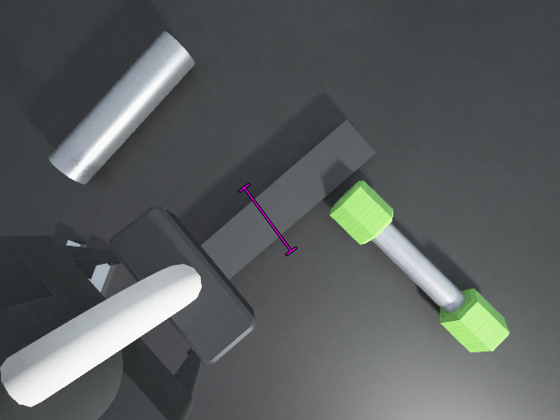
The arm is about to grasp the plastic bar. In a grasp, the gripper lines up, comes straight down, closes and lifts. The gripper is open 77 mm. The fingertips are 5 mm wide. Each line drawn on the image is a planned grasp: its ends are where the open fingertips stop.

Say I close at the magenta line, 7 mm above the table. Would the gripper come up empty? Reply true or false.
false
